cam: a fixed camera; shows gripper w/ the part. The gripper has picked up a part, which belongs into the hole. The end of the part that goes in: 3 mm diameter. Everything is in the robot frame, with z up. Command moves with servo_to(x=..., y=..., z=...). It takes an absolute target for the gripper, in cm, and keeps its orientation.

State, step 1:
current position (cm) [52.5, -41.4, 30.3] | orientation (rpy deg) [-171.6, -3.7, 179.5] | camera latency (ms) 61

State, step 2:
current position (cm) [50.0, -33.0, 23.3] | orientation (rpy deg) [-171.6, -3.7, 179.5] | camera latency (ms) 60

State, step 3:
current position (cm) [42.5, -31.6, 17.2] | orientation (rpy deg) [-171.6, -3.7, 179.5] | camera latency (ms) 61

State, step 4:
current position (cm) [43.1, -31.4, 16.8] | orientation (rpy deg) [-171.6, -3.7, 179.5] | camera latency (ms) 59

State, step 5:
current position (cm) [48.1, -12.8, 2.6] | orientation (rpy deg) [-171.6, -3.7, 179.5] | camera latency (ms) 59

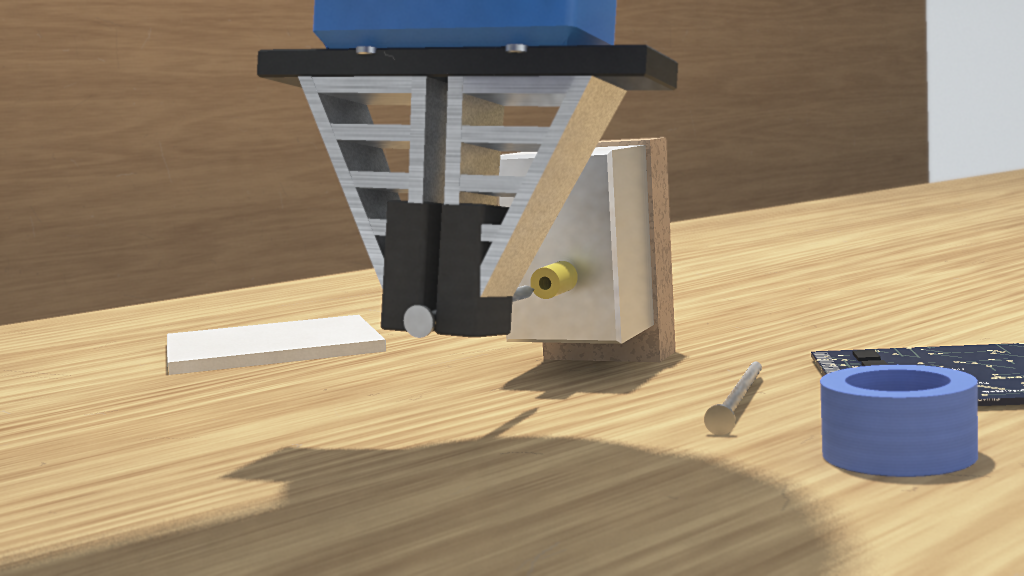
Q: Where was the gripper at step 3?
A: [42.5, -31.6, 17.2]

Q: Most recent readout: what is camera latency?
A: 59 ms
